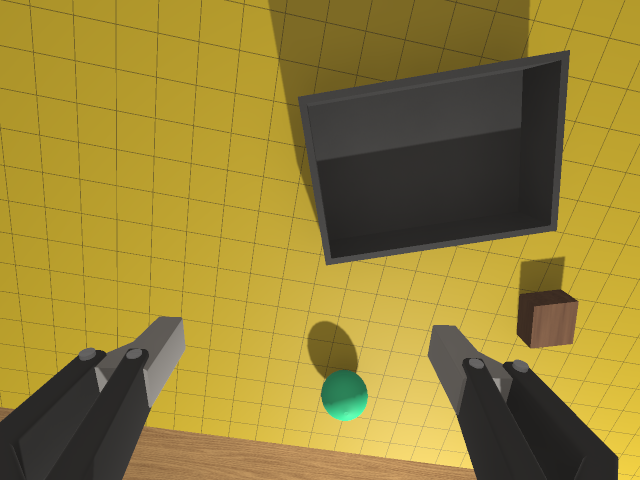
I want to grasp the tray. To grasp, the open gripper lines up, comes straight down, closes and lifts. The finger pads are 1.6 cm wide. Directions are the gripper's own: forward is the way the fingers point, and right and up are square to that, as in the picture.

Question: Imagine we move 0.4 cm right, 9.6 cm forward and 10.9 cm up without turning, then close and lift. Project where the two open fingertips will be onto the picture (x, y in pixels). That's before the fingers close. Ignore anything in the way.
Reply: (236, 73) and (412, 81)

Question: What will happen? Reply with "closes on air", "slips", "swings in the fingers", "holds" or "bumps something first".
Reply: bumps something first

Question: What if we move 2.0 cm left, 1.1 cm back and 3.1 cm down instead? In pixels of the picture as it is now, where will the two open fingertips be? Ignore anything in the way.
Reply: (132, 412) and (380, 418)

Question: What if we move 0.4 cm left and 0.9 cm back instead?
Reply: (164, 346) and (426, 354)

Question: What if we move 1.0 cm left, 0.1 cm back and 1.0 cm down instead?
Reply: (162, 355) and (404, 362)

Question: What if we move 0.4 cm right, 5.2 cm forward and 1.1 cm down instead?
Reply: (226, 296) and (404, 302)
